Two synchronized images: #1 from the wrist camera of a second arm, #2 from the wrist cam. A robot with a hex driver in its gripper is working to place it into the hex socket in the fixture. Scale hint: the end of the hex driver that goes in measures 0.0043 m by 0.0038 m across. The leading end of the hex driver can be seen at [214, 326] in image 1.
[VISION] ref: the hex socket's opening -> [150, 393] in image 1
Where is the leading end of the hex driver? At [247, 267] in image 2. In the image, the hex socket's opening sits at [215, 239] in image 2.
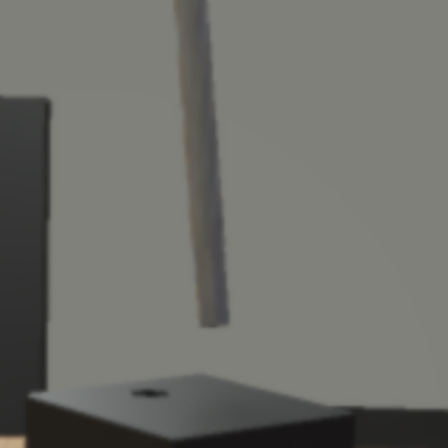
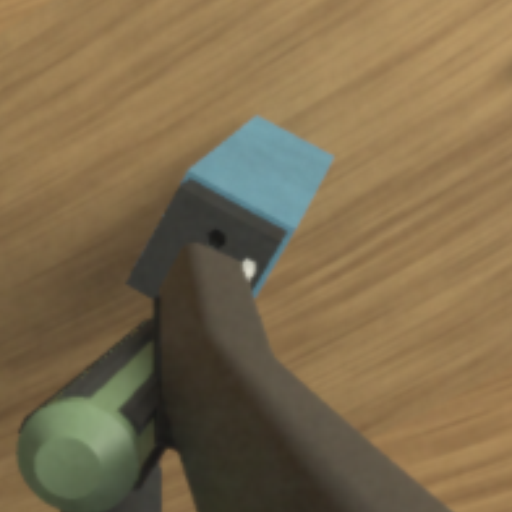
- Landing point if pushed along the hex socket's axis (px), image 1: [212, 385]
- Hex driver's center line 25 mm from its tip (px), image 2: [233, 284]
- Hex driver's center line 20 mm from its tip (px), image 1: [202, 171]
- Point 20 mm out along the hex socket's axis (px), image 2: [197, 260]

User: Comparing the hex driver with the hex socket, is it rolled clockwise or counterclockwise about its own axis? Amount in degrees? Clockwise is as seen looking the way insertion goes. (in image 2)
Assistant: Hard to tell from this view: probably between 31° clockwise and 5° counterclockwise. I'd look again from closer, or from another side.

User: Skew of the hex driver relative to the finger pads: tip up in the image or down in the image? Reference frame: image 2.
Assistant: Down
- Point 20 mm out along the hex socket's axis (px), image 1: [153, 236]

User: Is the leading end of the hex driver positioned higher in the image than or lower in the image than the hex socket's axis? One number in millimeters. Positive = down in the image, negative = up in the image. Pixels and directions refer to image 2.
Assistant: +4.7

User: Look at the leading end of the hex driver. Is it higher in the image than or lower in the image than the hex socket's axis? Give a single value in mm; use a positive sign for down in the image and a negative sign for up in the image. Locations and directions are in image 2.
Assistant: +4.7

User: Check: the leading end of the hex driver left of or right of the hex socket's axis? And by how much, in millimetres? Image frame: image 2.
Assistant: 9.2 mm right

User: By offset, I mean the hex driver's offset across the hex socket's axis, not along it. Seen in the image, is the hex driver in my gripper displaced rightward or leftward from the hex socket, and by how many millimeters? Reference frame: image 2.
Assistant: Rightward, 9.2 mm

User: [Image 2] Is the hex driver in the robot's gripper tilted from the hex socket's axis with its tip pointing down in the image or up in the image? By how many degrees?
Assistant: 8° down
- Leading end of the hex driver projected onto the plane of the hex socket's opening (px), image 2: [252, 258]
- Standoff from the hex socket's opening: 7.8 mm
